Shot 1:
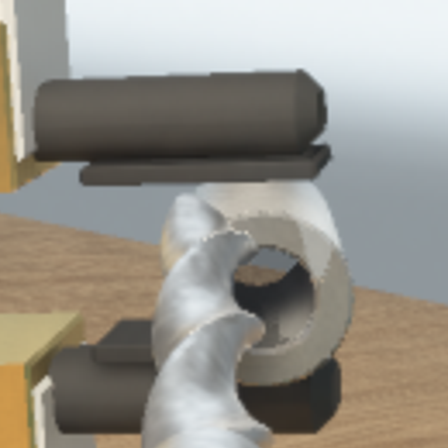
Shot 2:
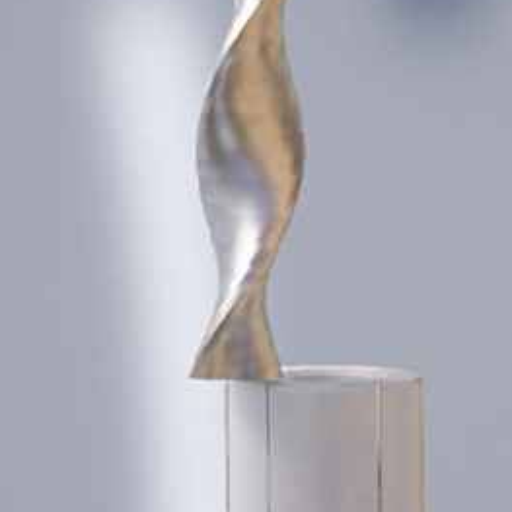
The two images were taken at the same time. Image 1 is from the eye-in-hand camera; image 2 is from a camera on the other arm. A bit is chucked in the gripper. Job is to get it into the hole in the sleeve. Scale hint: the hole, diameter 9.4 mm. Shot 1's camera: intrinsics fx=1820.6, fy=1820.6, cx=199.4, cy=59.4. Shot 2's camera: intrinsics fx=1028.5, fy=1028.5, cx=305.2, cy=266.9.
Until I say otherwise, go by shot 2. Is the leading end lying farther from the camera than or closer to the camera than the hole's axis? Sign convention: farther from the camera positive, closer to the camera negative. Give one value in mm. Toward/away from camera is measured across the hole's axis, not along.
-4.4
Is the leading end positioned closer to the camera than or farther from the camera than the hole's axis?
closer
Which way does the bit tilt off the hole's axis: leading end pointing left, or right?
left
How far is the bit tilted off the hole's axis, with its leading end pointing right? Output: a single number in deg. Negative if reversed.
-4
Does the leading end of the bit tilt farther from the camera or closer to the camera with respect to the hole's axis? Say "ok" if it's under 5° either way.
ok
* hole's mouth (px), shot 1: (264, 300)
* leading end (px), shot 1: (209, 231)
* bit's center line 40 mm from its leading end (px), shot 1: (208, 390)
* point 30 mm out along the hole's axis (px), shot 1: (276, 396)
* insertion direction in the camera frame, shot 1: [0.01, -0.11, 0.99]
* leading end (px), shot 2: (236, 377)
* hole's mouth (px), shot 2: (323, 375)
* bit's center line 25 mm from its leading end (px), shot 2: (256, 56)
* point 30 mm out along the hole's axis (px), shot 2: (318, 10)
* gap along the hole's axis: 0.4 mm
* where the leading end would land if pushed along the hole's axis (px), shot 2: (236, 382)
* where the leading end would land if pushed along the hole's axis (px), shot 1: (209, 230)
